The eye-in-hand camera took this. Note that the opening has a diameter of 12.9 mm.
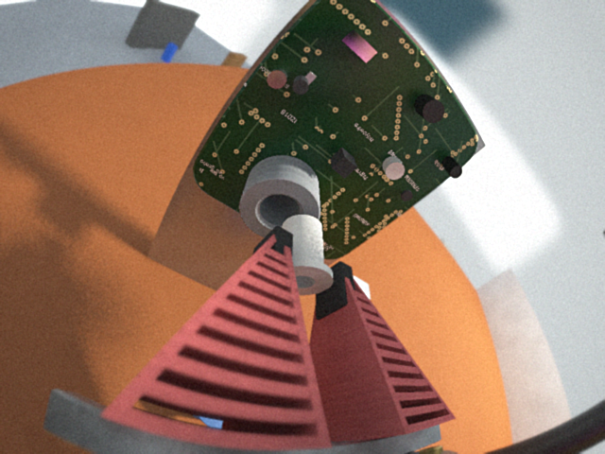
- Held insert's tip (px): (302, 228)
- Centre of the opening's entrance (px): (279, 213)
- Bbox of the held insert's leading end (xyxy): [282, 214, 321, 240]
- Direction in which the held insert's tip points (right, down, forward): [-0.01, -0.76, 0.65]
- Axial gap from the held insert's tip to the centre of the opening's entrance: 2.6 mm
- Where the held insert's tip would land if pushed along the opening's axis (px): (302, 222)
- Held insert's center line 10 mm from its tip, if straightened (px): (301, 252)
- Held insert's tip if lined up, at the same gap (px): (278, 218)
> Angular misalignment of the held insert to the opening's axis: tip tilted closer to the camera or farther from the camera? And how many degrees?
6° closer
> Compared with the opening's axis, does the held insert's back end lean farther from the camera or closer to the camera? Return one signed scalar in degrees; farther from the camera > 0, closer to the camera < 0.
6
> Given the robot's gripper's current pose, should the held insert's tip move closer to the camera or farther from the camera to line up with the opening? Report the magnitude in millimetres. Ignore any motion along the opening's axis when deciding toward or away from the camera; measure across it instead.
3.5 mm closer
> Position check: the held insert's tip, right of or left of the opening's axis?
Right
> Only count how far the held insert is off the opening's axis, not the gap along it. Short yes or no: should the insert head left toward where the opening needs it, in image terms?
Yes
